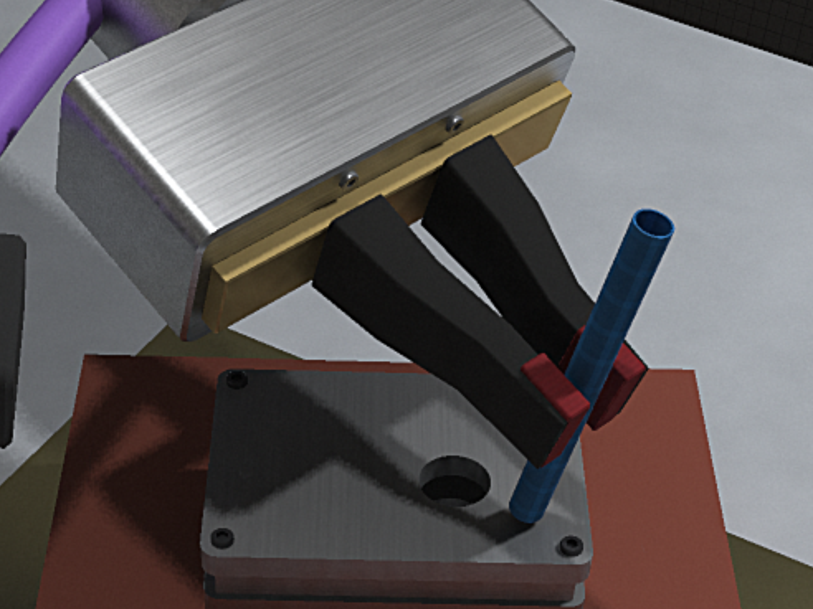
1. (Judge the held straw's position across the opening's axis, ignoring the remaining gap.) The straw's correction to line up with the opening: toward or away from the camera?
Away

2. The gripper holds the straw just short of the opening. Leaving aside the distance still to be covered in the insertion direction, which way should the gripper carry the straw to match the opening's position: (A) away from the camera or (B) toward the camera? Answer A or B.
A

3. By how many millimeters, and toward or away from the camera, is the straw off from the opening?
10 mm toward the camera.

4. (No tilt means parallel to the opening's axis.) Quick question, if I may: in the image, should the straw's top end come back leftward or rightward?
It should come back 11° leftward.

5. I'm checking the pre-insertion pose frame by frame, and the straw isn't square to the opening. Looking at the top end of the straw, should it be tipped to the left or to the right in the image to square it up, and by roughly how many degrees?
To the left, about 11°

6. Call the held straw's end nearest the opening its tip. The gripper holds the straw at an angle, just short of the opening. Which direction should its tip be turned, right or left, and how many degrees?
Right, 11 degrees

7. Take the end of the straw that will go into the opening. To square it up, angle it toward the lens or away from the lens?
Toward the lens

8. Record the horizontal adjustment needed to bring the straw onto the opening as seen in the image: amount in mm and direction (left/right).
19 mm left
